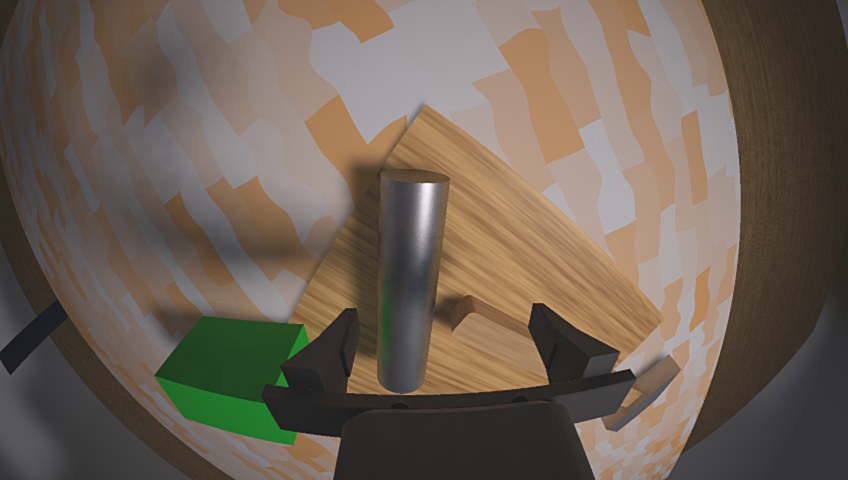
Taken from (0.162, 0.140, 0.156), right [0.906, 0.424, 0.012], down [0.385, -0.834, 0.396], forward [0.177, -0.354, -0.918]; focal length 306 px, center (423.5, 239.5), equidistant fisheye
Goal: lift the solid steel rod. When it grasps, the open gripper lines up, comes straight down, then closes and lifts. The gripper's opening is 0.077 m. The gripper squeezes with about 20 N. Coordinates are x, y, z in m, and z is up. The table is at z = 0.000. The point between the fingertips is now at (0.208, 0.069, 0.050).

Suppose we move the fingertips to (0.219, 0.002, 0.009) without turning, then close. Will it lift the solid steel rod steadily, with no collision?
No.

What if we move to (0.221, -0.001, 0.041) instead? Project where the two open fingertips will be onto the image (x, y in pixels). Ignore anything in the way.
(348, 397) and (474, 396)

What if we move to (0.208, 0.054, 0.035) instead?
(354, 322) and (504, 319)

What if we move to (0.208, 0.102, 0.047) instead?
(386, 257) and (568, 253)

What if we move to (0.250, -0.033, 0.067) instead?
(371, 463) and (490, 460)
